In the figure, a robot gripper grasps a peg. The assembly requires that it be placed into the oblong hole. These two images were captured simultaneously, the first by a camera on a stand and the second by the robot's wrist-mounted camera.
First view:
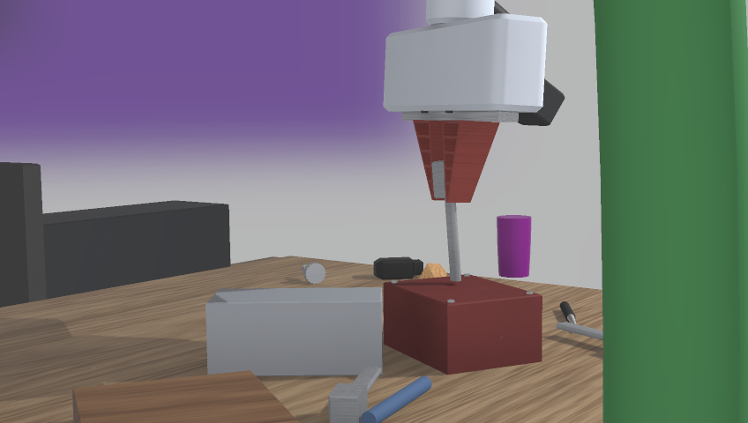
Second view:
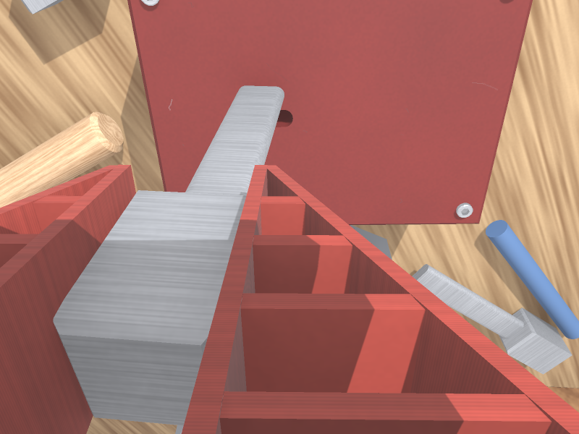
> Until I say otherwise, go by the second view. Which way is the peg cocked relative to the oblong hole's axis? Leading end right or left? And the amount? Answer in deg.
Right, 4.5 degrees
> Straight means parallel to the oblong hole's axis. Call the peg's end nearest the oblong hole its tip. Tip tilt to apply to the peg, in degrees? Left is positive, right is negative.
+4.5°
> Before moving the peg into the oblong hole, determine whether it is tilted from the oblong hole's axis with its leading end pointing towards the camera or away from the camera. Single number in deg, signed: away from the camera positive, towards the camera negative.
-2.5
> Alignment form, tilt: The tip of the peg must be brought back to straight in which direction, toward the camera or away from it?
The tip must be brought back 2.5° away from the camera.
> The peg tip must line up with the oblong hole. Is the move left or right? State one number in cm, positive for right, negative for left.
0.28
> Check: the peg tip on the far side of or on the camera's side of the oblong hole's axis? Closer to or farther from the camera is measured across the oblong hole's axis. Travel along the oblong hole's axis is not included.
Camera's side
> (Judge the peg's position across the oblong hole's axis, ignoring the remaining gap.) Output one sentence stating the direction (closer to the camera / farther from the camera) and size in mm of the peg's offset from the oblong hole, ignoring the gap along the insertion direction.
The peg is 6.4 mm closer to the camera.
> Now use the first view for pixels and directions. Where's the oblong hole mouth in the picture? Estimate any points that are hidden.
x=447, y=284
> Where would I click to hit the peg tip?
x=455, y=280
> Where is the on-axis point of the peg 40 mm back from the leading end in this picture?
x=451, y=219
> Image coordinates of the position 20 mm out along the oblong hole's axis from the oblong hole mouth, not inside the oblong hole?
x=447, y=254
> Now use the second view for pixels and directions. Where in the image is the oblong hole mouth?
x=269, y=118
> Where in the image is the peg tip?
x=261, y=94
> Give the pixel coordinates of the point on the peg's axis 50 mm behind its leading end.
x=211, y=217
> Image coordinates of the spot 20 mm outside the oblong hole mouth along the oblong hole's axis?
x=264, y=155
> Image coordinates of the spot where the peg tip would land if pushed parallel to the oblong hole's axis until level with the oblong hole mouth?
x=261, y=91
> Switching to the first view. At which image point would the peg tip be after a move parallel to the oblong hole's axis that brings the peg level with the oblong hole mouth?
x=455, y=283
